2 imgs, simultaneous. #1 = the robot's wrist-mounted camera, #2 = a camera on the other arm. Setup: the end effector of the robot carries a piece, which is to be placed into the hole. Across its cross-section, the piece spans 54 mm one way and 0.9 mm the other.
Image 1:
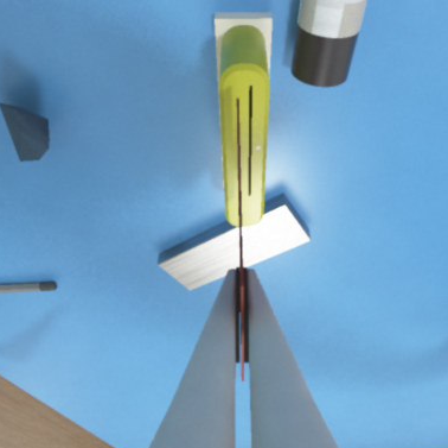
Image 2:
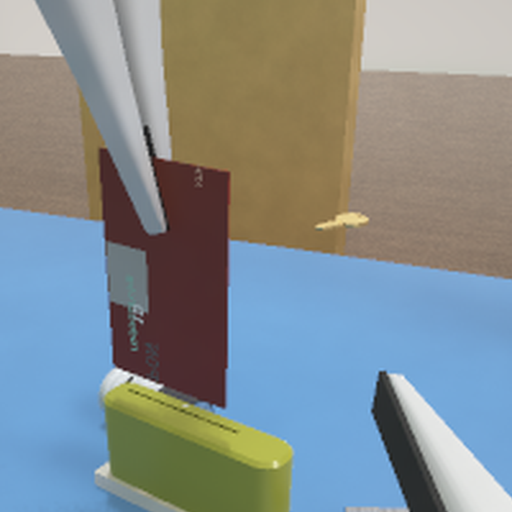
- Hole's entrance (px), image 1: (250, 147)
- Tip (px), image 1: (238, 160)
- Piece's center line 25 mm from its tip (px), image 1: (239, 200)
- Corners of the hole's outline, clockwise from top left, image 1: (249, 87), (252, 87), (250, 194), (248, 194)
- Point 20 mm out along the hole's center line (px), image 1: (251, 176)
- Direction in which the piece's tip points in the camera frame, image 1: [-0.02, -0.80, 0.61]
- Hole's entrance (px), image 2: (180, 410)
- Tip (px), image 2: (167, 387)
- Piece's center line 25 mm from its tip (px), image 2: (165, 328)
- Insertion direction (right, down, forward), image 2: [0.04, 0.84, 0.54]
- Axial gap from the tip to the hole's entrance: 12.4 mm
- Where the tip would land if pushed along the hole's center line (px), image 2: (168, 414)
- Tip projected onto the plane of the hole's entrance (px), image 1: (238, 143)

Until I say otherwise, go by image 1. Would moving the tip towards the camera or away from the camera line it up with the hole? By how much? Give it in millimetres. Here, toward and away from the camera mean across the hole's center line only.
2.2 mm away

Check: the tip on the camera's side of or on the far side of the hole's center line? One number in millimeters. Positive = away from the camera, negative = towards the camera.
-2.2

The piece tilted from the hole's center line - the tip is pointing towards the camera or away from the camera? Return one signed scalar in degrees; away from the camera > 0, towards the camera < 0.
-0.3
